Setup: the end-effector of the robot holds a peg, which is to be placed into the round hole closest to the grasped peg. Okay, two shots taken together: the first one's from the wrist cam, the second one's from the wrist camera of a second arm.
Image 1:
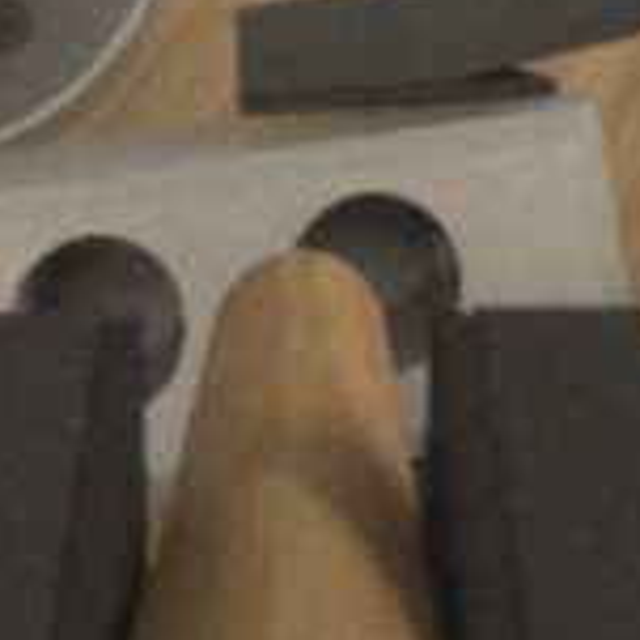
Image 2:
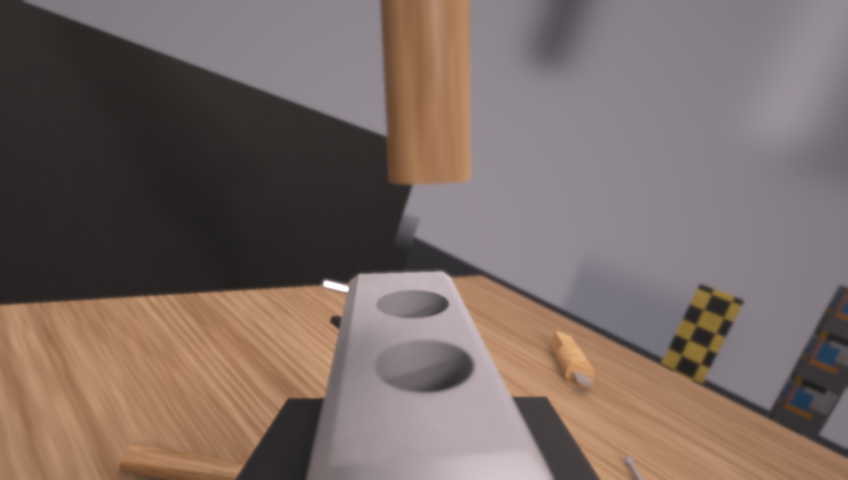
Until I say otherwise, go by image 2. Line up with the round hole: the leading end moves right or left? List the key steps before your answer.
Leading end at (429, 180), round hole at (424, 363)
Gap along the axis ≈ 23.4 mm
Pushed straight in, it lands at (429, 342)
Its miss has a component of 4.7 px right
Scale that way ≈ 7.23 px/mm
Offset = 4.7 / 7.23 = 0.7 mm
Answer: Left
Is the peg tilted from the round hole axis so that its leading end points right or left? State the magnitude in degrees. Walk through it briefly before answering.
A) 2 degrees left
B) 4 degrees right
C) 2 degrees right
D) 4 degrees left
Leading end at (429, 180)
20 mm back along its center line: (425, 13)
If it were straight, that would be at (430, 12)
The difference has a component of 5.3 px left
At about 8.31 px/mm, that's 5.3 / 8.31 = 0.6 mm
Its tail end leans asin(0.6 / 20) = 2° that way, so its leading end points right
Answer: C
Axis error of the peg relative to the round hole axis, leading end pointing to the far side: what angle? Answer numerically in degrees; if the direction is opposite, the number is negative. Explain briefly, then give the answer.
If it were straight, the peg would be seen about 84° from end-on
It's seen about 85° from end-on
Its tail end leans 85 - 84 = 1° to the far side, so its leading end points to the near side
Answer: -1
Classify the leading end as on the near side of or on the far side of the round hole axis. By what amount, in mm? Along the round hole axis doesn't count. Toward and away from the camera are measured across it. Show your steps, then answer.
Leading end at (429, 180), round hole at (424, 363)
Gap along the axis ≈ 23.4 mm
Pushed straight in, it lands at (429, 342)
Its miss has a component of 20.7 px to the far side
Scale that way ≈ 3.64 px/mm
Offset = 20.7 / 3.64 = 5.7 mm
Answer: 5.7 mm to the far side
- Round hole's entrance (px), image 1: (374, 284)
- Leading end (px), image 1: (298, 342)
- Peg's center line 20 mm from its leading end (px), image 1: (295, 438)
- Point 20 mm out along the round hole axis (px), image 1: (389, 338)
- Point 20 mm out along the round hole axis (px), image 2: (424, 213)
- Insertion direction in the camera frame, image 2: [0.00, 0.97, 0.24]
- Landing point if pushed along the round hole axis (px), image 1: (297, 278)
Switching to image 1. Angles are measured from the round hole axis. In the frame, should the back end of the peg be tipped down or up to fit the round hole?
up
